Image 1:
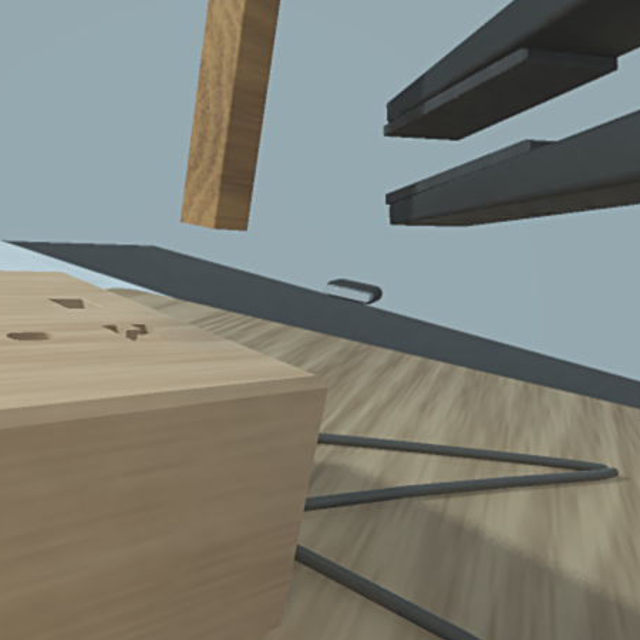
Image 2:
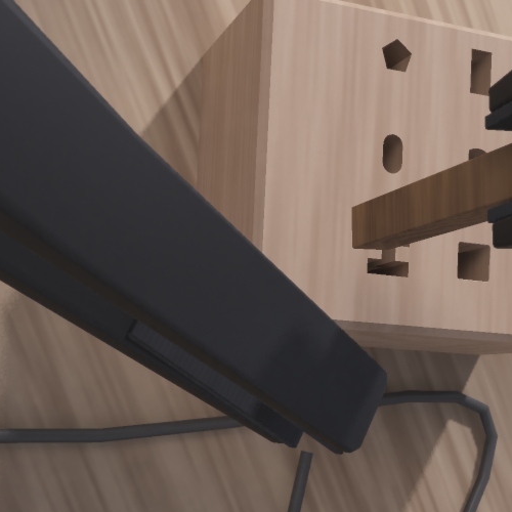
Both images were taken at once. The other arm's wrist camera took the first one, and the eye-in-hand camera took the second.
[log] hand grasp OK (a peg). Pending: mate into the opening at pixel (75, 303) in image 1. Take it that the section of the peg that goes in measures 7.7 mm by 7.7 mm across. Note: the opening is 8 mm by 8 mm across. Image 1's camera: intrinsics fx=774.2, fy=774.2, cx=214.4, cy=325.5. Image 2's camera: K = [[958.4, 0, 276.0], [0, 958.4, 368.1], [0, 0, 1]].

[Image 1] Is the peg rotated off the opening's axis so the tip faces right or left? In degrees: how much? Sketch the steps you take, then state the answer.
Tip at (213, 226)
30 mm back along its center line: (241, 24)
If it were straight, that would be at (245, 25)
The difference has a component of 4.3 px left
At about 6.74 px/mm, that's 4.3 / 6.74 = 0.6 mm
Its back end leans asin(0.6 / 30) = 1° that way, so its tip points right
Answer: Right, 1°

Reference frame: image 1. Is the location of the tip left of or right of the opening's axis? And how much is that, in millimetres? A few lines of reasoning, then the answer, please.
Tip at (213, 226), opening at (75, 303)
Gap along the axis ≈ 21.1 mm
Pushed straight in, it lands at (192, 356)
Its miss has a component of 122.3 px right
Scale that way ≈ 5.66 px/mm
Offset = 122.3 / 5.66 = 21.6 mm
Answer: Right, 21.6 mm

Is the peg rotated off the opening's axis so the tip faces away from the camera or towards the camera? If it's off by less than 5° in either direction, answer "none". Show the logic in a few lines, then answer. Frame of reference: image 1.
If it were straight, the peg would be seen about 85° from end-on
It's seen about 86° from end-on
Its back end leans 86 - 85 = 1° away from the camera, so its tip points towards the camera
Answer: none

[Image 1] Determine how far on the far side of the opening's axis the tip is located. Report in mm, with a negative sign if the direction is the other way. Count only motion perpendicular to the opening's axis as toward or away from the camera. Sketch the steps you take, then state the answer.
Image 1: tip at (213, 226), opening at (75, 303)
Image 2: tip at (370, 228), opening at (473, 262)
Let g be the gap along the axis, d the offset away from image 1's camera, and s the offset to the right in image 1
s ≈ 21.6 mm
In image 1 it looks 14.6 mm out along the axis: 0.98 g + 0.21 d - 0.01 s = 14.6
In image 2 it looks -10.3 mm across the axis (down is positive): 0.81 d + 0.58 s = -10.3
Solving: g = 21.2 mm, d = -28.2 mm
Answer: -28.2

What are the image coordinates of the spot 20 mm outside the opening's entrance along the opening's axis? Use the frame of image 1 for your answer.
(88, 200)

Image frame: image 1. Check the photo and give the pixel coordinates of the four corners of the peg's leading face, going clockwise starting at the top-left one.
(178, 221), (213, 224), (248, 231), (214, 229)

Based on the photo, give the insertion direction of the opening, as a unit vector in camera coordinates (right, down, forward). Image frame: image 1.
[-0.16, 0.96, 0.21]

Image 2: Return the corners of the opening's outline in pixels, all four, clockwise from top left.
(458, 241), (490, 245), (488, 281), (457, 278)

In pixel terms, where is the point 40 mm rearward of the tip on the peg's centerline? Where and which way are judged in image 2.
(500, 184)

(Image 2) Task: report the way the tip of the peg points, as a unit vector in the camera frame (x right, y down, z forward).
[-0.38, 0.03, 0.92]

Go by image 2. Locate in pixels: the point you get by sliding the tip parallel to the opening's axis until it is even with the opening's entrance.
(324, 244)

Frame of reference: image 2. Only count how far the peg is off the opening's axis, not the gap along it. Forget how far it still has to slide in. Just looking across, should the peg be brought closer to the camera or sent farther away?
farther away

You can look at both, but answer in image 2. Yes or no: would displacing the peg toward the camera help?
No
